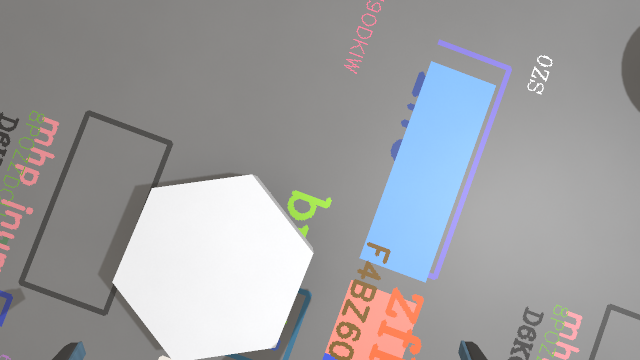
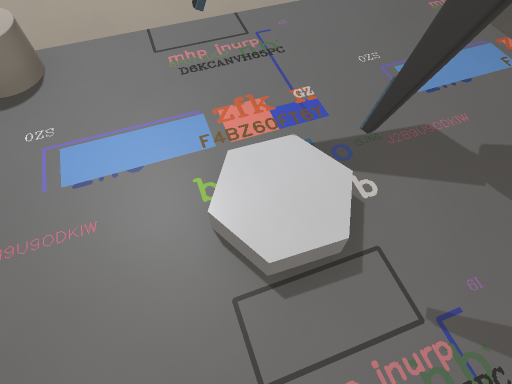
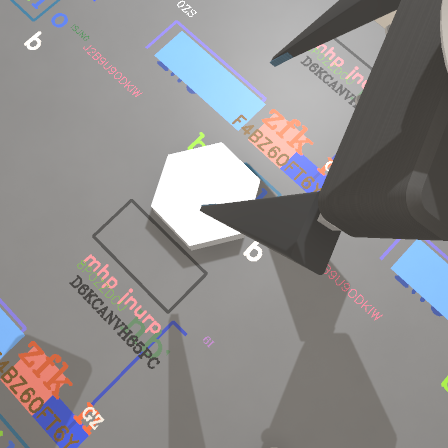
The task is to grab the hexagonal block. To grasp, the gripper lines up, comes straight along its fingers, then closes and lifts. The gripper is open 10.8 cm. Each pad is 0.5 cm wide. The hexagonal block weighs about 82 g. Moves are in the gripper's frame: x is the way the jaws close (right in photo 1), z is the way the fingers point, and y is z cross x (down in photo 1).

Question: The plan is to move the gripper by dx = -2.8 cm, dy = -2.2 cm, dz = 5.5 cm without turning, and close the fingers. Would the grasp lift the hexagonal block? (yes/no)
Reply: no

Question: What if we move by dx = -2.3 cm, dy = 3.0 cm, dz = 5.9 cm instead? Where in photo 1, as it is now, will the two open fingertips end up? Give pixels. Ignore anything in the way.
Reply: (109, 285) and (356, 285)

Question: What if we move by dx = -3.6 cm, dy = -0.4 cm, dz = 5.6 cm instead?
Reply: (55, 225) and (330, 226)

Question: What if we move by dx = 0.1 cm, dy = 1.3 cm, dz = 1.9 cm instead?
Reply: (122, 328) and (440, 327)

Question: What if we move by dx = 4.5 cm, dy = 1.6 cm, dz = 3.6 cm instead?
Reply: (259, 298) and (541, 298)
